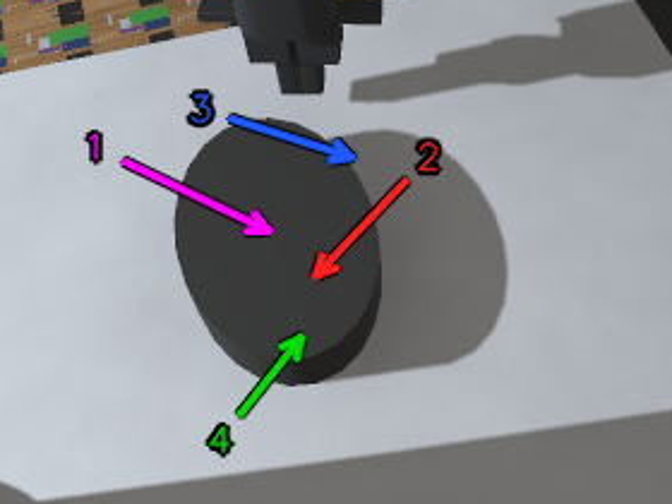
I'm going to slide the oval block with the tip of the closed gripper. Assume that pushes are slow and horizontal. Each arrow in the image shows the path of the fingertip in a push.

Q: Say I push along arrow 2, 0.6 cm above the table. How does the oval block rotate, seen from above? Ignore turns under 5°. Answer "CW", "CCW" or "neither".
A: CW
